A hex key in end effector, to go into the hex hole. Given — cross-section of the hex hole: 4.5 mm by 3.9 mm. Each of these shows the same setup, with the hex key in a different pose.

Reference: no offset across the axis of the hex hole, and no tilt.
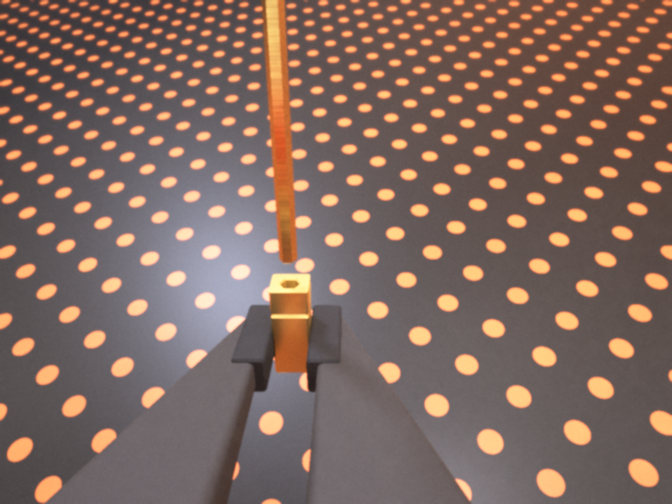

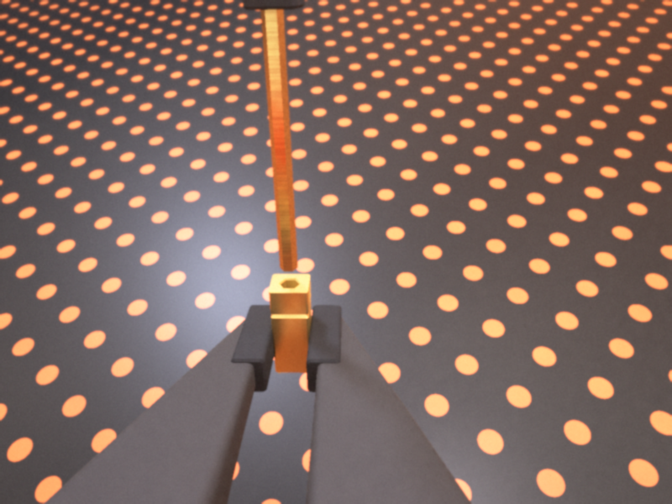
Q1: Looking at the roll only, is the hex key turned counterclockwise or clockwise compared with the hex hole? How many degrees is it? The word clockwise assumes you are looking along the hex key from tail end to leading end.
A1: 0°
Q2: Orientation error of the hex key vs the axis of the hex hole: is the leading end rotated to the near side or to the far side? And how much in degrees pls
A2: 0°
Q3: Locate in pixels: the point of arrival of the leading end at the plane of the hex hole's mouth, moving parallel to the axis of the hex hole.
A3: (289, 283)

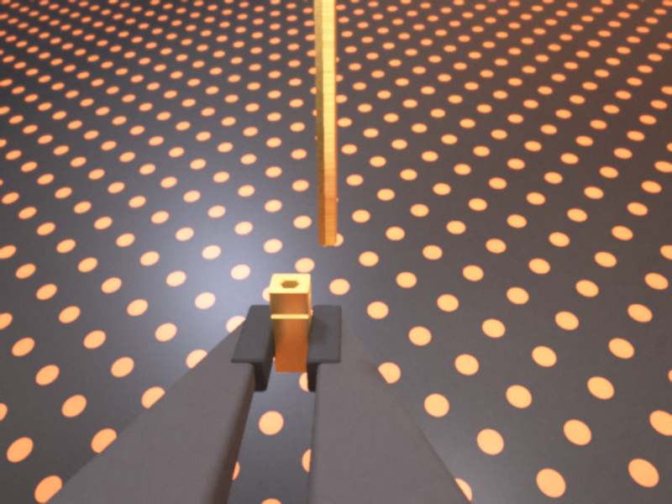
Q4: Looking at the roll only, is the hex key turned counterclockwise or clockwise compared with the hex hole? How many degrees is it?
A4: 18° counterclockwise
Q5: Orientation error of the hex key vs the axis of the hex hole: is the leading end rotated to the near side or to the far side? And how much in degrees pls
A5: 6° to the near side
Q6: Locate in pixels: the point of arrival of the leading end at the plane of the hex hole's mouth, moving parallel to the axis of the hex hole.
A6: (328, 293)

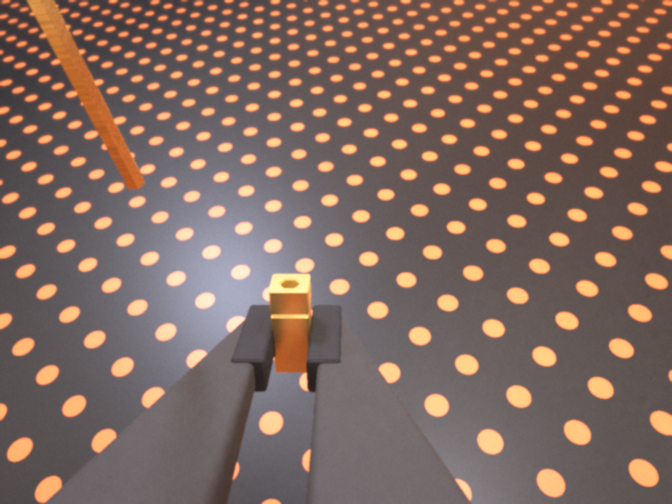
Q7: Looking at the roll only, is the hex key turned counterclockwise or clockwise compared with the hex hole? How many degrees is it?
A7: 1° clockwise
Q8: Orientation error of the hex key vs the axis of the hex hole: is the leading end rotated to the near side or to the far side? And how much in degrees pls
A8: 16° to the far side
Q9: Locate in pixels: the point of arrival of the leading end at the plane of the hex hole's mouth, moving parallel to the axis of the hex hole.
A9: (156, 280)

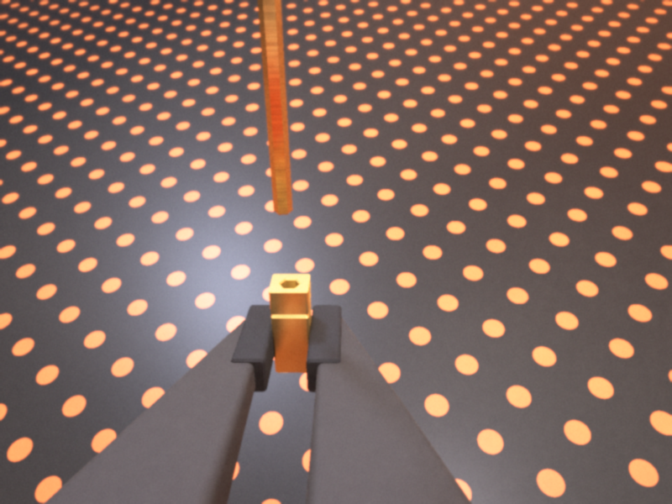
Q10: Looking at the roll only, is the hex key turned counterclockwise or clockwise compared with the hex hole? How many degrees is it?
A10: 6° counterclockwise
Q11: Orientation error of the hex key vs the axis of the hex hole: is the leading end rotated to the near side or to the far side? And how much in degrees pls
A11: 3° to the far side
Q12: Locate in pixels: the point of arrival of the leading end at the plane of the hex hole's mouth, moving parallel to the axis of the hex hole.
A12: (287, 279)

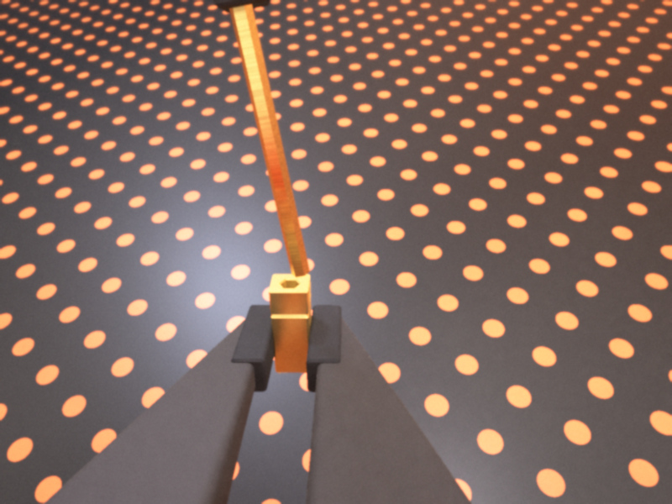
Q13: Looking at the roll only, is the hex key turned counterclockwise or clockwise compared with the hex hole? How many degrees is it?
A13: 1° clockwise
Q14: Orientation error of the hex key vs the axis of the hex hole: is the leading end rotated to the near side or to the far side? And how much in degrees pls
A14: 4° to the near side
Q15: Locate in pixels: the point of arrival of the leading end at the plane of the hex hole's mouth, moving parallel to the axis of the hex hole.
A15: (301, 293)

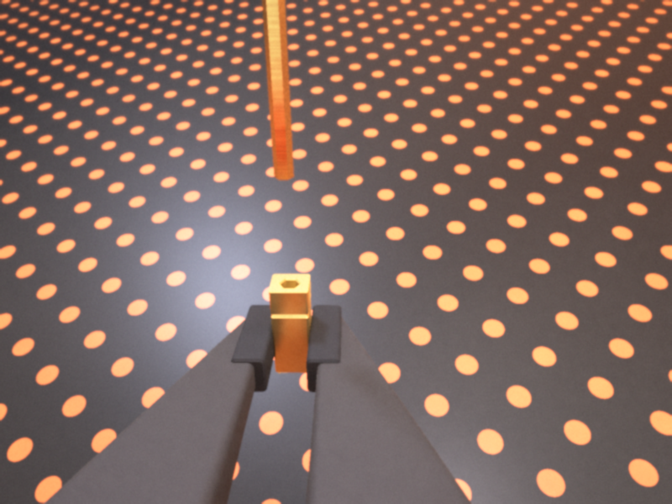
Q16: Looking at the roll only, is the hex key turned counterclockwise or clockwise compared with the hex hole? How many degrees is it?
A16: 0°
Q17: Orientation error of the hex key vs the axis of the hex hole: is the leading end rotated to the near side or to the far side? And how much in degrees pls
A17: 0°
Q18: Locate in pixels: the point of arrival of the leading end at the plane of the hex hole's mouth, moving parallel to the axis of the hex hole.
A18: (290, 283)
